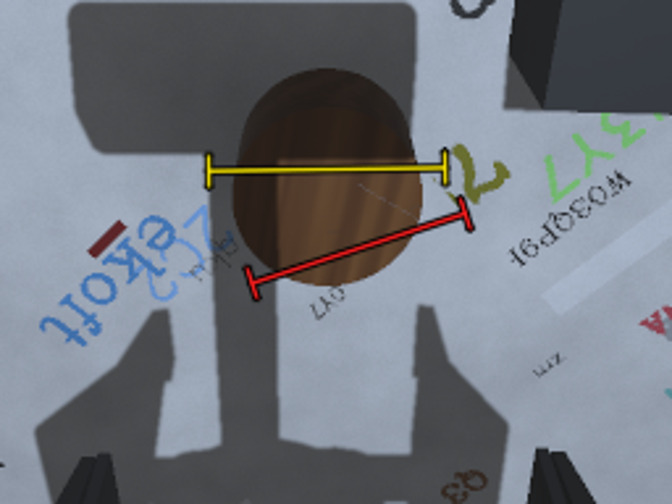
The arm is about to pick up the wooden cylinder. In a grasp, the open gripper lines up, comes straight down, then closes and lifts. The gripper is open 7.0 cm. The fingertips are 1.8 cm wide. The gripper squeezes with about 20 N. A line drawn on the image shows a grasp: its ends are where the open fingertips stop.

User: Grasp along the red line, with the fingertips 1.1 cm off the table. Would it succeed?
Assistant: No
